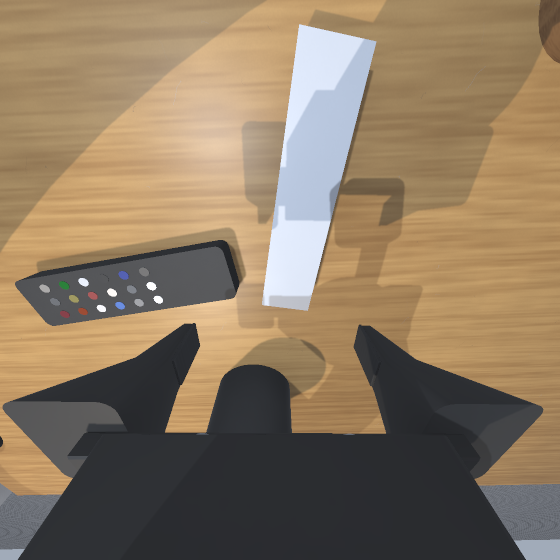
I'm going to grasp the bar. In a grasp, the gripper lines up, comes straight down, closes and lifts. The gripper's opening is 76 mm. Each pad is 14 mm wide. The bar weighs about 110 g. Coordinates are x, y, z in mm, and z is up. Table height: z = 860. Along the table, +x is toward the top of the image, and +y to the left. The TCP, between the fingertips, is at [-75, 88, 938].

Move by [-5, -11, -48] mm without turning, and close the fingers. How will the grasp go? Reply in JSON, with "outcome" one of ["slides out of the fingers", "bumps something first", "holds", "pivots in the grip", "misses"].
{"outcome": "misses"}

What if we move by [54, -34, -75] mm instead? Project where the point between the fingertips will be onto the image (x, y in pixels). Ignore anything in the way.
[326, 199]

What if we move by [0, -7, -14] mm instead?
[291, 316]
